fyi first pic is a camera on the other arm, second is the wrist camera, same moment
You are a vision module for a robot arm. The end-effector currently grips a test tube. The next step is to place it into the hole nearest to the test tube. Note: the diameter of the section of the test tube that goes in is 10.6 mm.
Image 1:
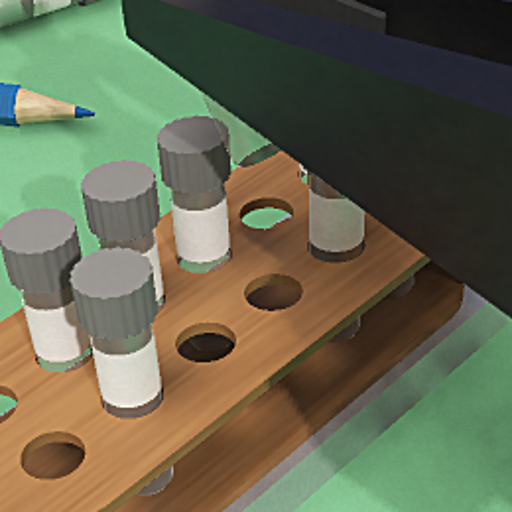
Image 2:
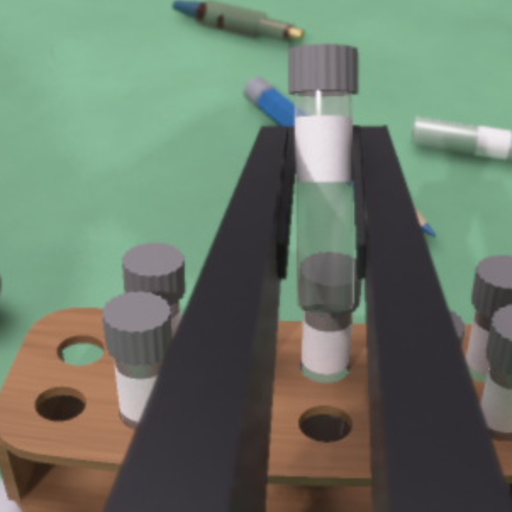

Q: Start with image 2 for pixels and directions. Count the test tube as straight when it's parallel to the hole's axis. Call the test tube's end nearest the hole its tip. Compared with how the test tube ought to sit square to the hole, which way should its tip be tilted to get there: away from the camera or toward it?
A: Away from the camera
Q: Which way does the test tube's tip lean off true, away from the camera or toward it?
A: Toward
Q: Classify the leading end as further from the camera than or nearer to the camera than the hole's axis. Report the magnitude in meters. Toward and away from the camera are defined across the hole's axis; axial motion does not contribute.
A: Nearer, 0.0004 m
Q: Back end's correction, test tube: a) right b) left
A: a
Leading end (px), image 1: (263, 153)
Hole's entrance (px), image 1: (273, 292)
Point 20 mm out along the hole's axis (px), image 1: (270, 203)
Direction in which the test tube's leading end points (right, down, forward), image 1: [0.45, 0.79, 0.41]
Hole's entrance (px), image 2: (325, 423)
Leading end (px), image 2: (325, 308)
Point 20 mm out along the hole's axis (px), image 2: (330, 351)
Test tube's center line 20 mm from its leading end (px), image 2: (324, 202)
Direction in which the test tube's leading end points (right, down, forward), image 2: [0.01, 0.99, -0.15]
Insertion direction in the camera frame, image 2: [-0.05, 0.95, 0.32]
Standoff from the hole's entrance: 0.0309 m
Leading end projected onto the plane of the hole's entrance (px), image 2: (318, 424)
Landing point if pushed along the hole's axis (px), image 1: (269, 296)
